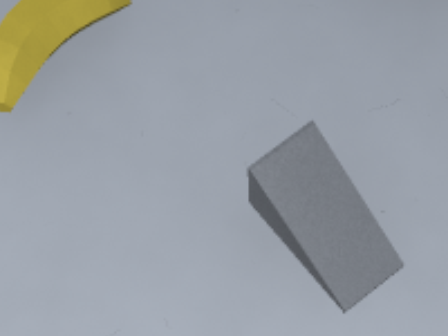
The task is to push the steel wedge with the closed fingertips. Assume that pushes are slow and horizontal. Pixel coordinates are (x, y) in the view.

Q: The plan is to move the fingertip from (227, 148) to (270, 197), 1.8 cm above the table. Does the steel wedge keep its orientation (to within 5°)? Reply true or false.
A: false
